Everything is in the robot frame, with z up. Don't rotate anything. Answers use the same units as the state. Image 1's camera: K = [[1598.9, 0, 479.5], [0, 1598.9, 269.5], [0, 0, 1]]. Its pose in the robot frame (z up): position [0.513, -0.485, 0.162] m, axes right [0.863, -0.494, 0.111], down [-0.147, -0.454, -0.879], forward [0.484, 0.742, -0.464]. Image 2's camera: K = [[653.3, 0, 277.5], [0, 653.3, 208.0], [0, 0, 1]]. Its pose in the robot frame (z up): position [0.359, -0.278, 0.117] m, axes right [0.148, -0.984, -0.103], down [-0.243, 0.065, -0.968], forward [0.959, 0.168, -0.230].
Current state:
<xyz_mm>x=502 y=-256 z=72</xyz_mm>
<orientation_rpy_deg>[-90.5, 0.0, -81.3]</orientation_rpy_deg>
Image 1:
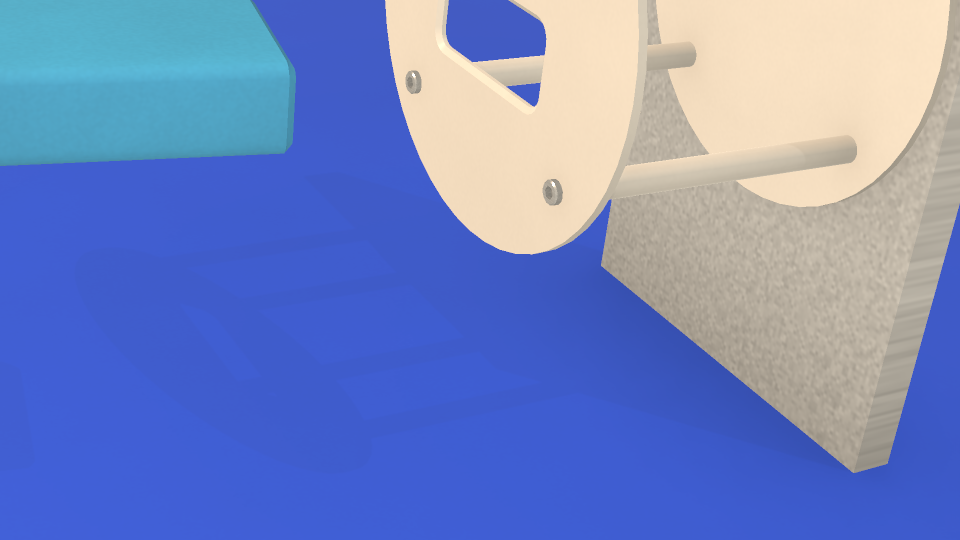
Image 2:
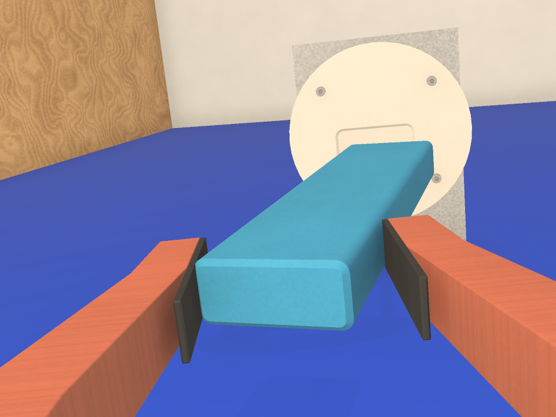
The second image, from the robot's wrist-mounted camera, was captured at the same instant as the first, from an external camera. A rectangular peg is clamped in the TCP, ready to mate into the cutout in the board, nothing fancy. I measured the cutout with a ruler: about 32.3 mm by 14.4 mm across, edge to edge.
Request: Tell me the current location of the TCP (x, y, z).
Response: x=502 y=-256 z=72

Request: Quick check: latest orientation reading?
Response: [-90.5, 0.0, -81.3]
